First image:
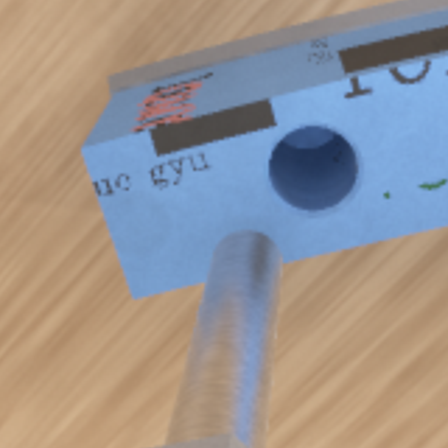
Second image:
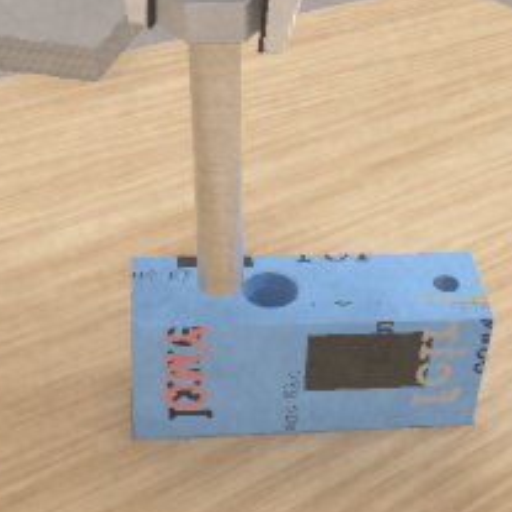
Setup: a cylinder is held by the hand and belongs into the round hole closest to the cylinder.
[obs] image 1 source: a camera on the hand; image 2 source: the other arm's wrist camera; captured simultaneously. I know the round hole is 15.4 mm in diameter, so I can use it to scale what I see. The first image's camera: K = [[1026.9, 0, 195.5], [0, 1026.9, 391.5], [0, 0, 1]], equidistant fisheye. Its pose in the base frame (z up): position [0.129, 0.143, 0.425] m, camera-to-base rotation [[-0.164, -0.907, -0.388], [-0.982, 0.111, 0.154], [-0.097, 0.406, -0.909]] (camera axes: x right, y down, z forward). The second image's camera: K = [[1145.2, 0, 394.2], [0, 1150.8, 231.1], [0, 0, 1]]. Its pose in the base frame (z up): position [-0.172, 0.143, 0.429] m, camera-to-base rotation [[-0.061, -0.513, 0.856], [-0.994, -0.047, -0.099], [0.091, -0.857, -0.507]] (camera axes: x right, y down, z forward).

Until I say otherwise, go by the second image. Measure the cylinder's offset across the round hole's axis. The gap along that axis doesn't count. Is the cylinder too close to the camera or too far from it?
Too close
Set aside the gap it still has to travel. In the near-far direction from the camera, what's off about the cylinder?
It's too near the camera.
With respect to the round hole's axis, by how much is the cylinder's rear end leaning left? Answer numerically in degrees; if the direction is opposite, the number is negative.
2
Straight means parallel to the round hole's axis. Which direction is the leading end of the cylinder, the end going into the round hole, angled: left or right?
right
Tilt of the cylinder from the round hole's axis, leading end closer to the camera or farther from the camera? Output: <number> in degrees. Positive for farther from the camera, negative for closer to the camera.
-1
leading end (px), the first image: (247, 263)
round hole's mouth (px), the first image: (313, 170)
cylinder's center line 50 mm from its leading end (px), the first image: (221, 414)
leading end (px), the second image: (220, 281)
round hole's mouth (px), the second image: (270, 287)
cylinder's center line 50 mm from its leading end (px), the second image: (216, 115)
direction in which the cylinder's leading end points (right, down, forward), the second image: [-0.07, 0.81, 0.58]
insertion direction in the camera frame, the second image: [-0.11, 0.80, 0.59]
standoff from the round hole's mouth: 10.4 mm
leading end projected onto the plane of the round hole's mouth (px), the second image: (219, 311)
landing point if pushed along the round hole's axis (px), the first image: (248, 240)
